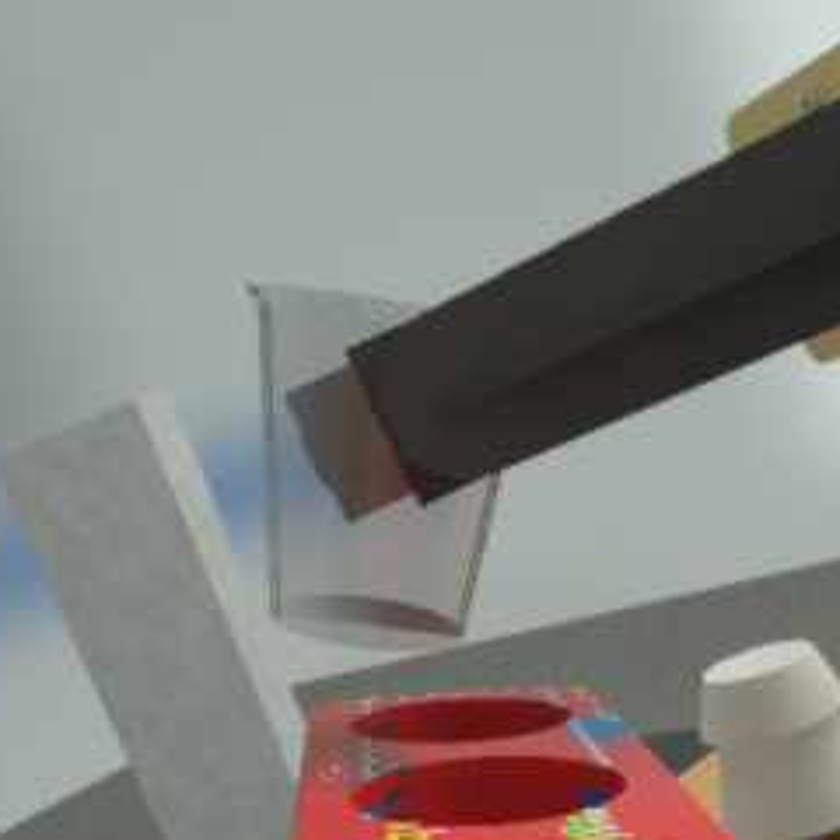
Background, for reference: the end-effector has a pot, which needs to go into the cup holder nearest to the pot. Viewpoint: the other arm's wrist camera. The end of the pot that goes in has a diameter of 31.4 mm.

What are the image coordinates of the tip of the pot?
[368, 623]
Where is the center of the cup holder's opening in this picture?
[462, 718]
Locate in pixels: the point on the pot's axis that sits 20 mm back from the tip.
[380, 501]
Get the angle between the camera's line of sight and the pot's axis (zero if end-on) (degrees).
76
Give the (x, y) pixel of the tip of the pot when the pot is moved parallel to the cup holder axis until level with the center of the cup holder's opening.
[376, 729]
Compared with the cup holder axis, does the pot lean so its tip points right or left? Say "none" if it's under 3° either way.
Left
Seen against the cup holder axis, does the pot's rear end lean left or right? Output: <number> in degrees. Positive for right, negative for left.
10
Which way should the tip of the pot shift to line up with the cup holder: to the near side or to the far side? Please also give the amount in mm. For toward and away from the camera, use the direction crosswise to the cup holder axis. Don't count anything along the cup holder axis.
Unclear from this view: somewhere between 5.0 mm to the near side and 8.0 mm to the far side. A closer look or another angle would help.
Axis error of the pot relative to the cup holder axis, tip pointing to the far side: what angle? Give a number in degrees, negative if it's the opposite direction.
7
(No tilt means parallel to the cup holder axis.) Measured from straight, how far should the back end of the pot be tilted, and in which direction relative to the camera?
7°, away from the camera
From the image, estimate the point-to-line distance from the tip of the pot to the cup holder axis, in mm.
15.0
